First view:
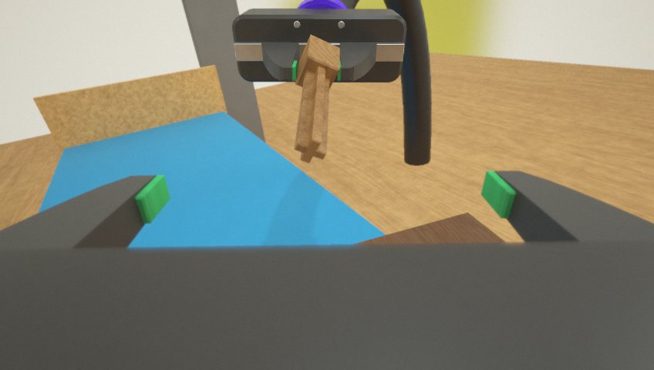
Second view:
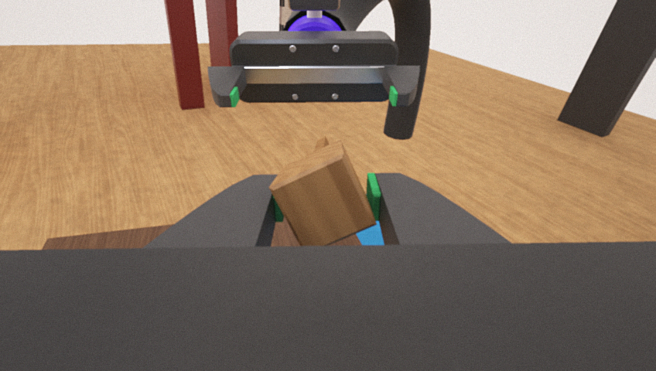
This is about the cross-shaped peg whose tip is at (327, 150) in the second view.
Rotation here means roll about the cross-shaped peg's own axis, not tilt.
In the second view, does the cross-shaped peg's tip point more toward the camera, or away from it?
away
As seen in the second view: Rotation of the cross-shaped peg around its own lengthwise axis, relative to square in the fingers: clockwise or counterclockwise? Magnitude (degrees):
25° counterclockwise
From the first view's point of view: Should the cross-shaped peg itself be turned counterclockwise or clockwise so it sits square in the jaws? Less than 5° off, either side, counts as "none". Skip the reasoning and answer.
counterclockwise
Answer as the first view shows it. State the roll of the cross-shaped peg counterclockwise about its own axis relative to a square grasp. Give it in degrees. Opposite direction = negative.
-25
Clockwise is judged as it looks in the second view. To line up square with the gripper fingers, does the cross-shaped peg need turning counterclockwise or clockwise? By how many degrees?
25° clockwise
